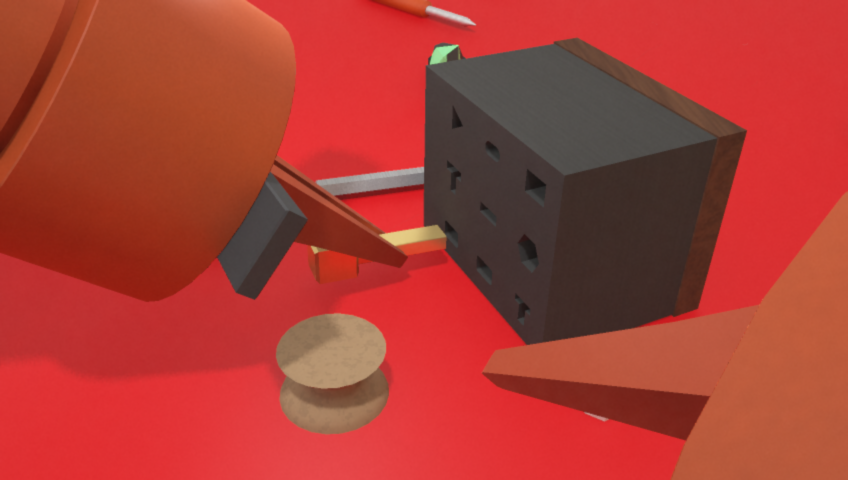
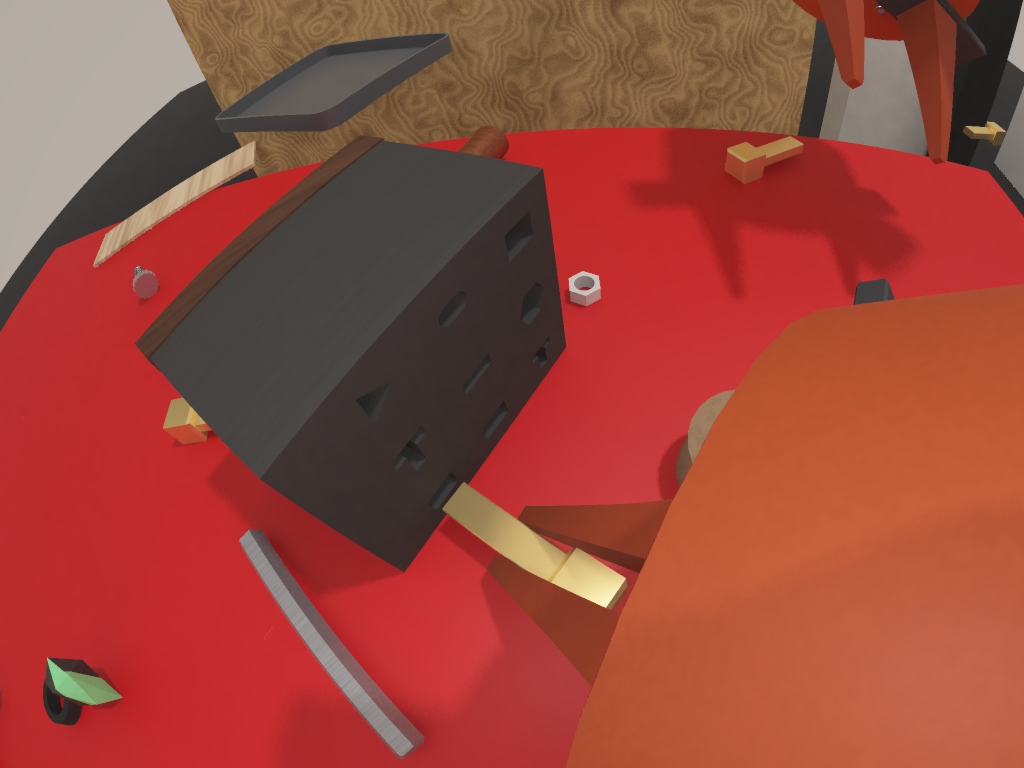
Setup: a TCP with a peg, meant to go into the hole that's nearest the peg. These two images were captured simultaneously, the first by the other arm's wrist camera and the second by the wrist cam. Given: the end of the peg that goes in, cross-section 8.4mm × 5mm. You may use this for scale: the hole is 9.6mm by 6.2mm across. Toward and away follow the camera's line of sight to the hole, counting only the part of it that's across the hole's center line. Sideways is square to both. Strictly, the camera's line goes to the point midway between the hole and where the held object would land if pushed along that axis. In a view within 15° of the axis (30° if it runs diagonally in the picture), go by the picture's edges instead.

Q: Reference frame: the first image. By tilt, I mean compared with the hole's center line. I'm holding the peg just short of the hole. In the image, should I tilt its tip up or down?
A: Up

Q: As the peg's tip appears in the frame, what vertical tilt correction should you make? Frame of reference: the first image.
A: Tip tilted up

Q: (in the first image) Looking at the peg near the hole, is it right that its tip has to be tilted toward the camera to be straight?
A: No

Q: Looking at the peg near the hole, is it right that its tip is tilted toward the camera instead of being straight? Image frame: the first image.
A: Yes
